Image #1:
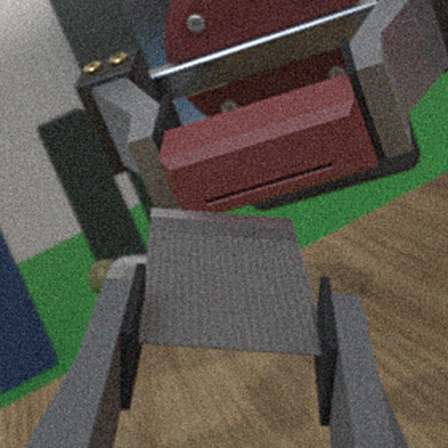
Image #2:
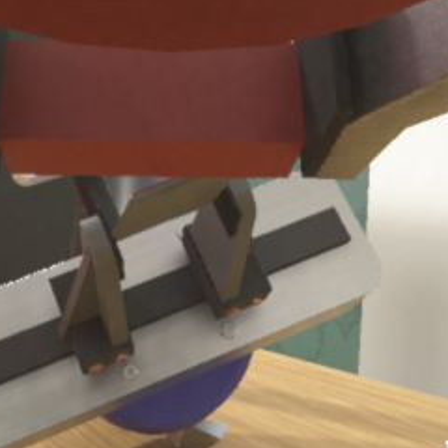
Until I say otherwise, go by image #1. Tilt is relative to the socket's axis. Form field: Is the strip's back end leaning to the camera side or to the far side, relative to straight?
The back end leans 7.7° to the camera side.

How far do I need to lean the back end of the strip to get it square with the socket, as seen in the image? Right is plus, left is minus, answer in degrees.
-4.8°

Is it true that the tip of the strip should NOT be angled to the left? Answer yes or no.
yes

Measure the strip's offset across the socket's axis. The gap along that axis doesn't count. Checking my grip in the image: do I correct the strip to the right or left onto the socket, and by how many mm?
Right, 9.2 mm

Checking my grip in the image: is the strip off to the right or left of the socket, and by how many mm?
Left, 9.2 mm

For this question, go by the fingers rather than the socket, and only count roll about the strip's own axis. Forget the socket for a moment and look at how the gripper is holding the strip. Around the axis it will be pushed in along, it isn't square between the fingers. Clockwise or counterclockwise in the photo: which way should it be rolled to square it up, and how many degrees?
counterclockwise, 2.5 degrees

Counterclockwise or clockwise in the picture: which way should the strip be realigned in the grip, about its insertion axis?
counterclockwise

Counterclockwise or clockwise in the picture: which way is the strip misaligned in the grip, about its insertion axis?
clockwise

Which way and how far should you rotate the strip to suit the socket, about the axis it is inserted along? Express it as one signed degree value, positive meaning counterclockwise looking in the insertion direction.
+25.7°
